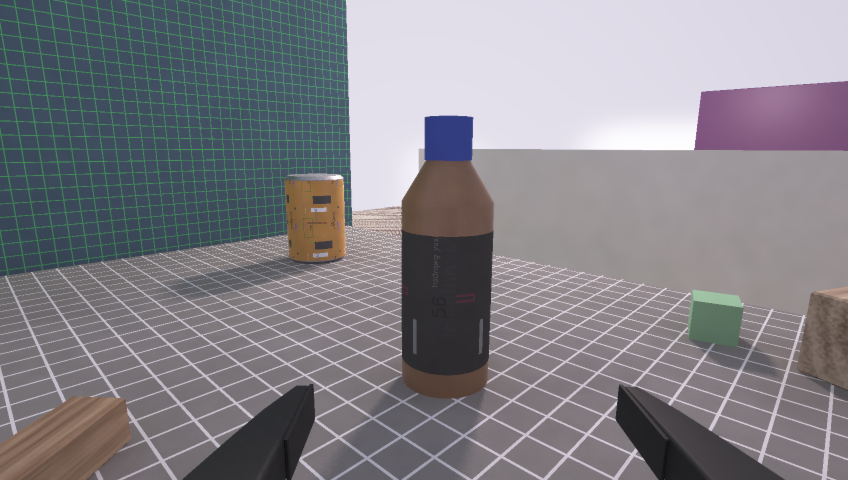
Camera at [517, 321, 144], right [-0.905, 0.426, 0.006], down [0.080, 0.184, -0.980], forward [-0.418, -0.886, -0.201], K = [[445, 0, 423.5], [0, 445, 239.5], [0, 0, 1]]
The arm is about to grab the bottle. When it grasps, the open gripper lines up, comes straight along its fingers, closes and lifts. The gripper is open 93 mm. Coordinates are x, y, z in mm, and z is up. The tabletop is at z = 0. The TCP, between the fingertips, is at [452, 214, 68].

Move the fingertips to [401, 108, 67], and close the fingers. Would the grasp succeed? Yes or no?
No

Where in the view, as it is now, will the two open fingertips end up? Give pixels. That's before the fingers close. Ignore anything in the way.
[367, 286] and [530, 287]

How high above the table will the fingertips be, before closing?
67 mm

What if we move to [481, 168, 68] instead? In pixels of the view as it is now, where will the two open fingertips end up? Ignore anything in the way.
[210, 356] and [460, 357]

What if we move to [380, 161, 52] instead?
[442, 341] and [631, 341]

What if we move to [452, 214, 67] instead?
[314, 404] and [616, 405]

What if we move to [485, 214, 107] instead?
[178, 292] and [537, 293]

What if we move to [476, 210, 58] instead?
[232, 440] and [543, 440]

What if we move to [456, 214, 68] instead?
[299, 404] and [606, 405]

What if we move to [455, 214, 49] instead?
[306, 458] and [603, 459]
